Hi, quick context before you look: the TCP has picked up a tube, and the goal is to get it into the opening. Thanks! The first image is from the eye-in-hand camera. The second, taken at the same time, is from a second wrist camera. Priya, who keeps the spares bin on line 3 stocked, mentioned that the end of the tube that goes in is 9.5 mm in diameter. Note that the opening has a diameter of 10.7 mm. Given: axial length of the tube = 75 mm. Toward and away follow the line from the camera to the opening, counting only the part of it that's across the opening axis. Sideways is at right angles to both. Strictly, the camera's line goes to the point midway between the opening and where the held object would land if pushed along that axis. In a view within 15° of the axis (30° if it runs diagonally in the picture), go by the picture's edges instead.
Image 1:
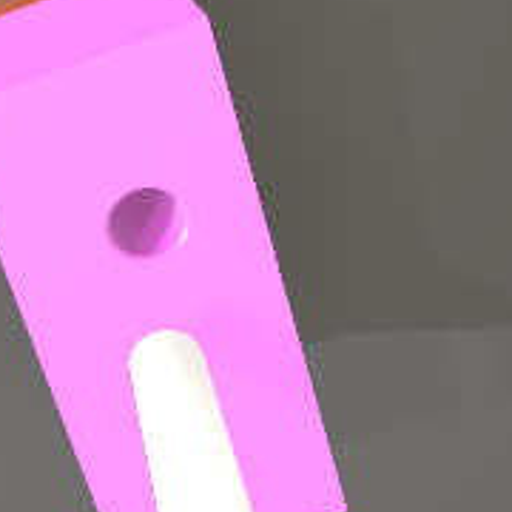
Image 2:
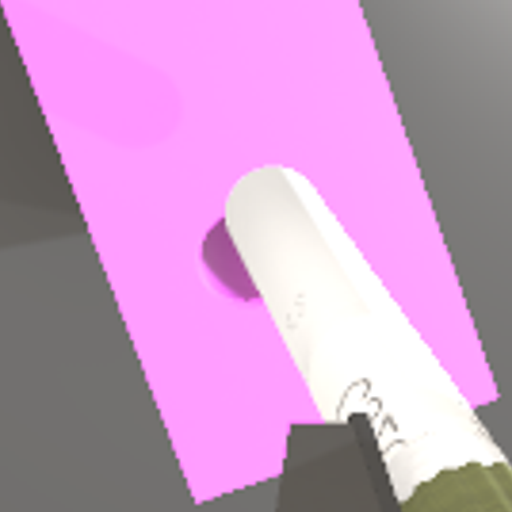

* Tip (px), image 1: x=165, y=358
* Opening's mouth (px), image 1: x=147, y=224
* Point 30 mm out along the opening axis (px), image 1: x=193, y=330
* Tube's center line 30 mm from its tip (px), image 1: x=201, y=501
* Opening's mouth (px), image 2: x=248, y=257
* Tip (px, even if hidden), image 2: x=269, y=208
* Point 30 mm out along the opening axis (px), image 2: x=291, y=379
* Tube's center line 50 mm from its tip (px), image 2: x=421, y=458
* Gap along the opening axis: 17 mm
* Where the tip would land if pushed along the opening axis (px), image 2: x=247, y=156
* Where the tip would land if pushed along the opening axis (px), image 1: x=143, y=299

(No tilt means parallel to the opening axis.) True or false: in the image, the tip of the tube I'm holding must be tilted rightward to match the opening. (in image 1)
False

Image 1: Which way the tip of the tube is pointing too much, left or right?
It points too much to the right.

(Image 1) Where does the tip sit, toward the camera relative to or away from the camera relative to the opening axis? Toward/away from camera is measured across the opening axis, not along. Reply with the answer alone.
Away

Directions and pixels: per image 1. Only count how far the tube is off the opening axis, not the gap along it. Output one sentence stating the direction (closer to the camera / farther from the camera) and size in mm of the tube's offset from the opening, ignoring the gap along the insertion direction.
The tube is 11 mm farther from the camera.
